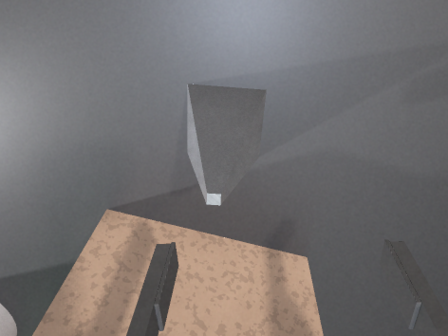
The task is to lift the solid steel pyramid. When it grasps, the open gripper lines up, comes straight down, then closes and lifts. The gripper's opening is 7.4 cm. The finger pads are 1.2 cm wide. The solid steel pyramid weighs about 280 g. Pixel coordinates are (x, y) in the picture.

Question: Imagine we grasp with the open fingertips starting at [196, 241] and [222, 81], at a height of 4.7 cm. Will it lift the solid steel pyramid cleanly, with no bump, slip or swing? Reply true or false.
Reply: true
